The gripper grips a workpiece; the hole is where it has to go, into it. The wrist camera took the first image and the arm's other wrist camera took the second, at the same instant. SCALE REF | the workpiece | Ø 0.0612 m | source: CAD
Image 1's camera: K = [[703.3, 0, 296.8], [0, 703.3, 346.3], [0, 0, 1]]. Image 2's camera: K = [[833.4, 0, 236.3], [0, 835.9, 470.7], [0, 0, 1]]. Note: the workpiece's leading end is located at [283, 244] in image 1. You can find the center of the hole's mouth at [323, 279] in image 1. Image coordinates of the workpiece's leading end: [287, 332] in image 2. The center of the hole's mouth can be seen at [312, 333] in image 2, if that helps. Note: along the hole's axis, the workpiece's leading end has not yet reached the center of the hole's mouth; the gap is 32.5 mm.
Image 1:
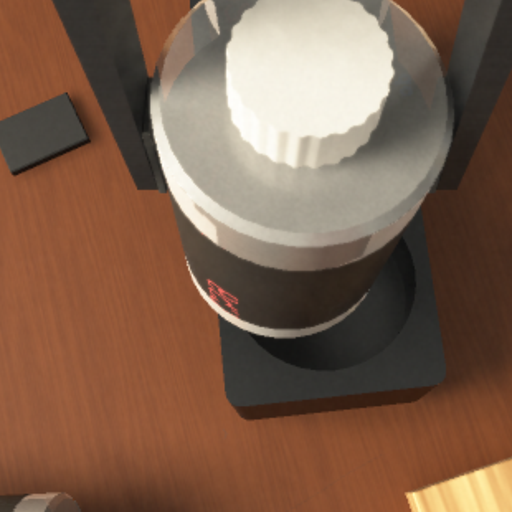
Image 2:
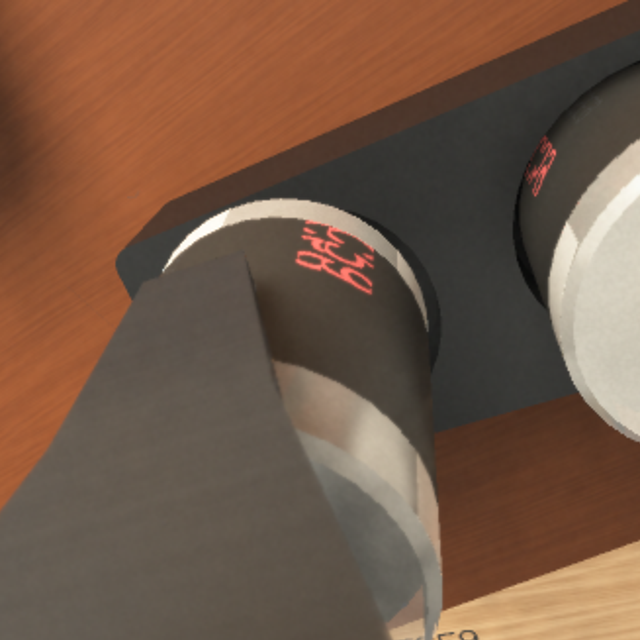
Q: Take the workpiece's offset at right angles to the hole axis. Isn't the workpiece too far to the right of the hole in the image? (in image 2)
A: No
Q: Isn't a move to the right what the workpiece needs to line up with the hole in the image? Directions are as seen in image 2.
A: Yes
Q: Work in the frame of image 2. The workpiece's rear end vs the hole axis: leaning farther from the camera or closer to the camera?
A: farther
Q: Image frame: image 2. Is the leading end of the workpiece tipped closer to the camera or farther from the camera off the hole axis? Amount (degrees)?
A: closer, 3°
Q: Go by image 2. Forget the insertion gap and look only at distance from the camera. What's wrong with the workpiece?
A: Too close to the camera.
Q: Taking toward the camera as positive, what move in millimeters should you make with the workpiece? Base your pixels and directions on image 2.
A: -12.7 mm
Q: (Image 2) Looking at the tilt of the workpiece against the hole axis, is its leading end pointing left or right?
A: left
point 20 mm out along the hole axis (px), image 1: [325, 262]
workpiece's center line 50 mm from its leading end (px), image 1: [293, 174]
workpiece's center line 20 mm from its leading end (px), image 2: [277, 377]
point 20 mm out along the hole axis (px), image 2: [303, 365]
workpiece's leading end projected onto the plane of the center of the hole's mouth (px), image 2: [303, 282]
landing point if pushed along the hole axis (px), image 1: [285, 275]
